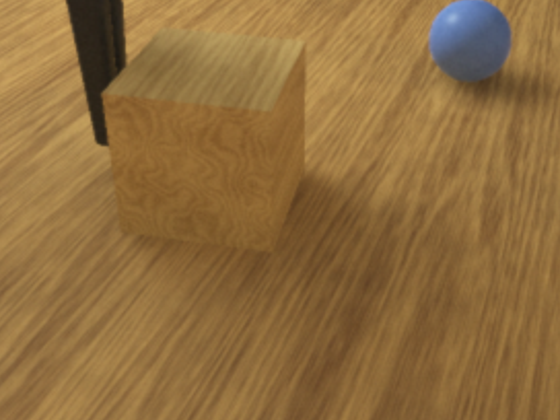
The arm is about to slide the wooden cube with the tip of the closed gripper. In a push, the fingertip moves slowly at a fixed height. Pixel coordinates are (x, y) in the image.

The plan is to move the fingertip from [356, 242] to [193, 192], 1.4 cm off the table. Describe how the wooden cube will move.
It slides, and turns clockwise by about 30° (seen from above).
